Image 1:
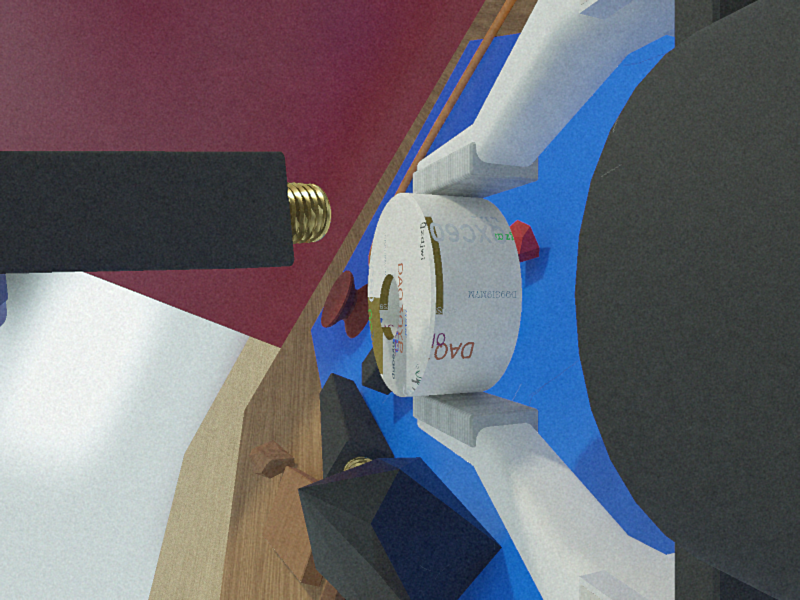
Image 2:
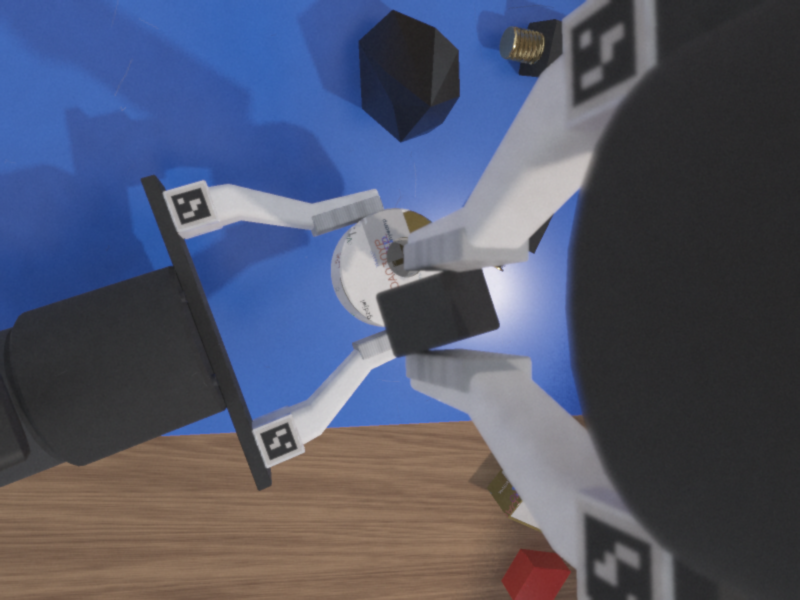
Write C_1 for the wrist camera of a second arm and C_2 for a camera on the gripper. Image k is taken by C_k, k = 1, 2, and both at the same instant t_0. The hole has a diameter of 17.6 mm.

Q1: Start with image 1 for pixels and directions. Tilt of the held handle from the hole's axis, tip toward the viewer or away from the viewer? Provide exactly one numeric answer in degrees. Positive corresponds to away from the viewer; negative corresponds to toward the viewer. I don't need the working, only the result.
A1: 30

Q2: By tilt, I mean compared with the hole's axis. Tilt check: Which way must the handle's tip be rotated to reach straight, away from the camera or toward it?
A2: The tip must be rotated 30° toward the camera.

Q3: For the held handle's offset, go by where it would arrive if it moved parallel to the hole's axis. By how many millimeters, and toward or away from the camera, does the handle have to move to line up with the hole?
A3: 11 mm toward the camera.

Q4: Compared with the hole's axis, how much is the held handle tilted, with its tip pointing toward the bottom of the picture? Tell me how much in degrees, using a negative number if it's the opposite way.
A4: -5

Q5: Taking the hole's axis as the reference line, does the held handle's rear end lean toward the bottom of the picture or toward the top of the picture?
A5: Down

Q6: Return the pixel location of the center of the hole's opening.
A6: (389, 307)

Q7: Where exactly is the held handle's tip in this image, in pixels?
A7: (313, 213)

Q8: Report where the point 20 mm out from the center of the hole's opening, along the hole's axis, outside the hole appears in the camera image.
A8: (313, 307)

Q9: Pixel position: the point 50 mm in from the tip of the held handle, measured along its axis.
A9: (120, 215)

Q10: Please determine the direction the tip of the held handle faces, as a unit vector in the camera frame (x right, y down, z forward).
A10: [0.65, -0.12, 0.75]

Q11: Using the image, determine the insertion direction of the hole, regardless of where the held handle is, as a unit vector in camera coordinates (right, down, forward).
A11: [0.95, 0.00, 0.32]

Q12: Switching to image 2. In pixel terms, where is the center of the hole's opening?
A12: (406, 257)

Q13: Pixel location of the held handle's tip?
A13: (462, 303)

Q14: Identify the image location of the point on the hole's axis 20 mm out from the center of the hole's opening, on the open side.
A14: (421, 251)

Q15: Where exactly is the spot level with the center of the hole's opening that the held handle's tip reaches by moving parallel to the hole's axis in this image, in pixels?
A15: (444, 304)

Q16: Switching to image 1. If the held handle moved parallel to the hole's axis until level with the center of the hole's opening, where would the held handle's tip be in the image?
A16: (378, 216)

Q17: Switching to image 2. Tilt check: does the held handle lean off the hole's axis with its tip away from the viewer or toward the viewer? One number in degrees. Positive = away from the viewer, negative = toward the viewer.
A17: 31

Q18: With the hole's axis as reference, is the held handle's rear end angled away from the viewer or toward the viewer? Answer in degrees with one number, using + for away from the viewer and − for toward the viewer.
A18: -31

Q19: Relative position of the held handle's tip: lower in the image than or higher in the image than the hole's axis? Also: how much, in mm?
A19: Lower, 23 mm

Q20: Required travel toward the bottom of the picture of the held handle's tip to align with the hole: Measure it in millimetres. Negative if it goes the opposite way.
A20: -23
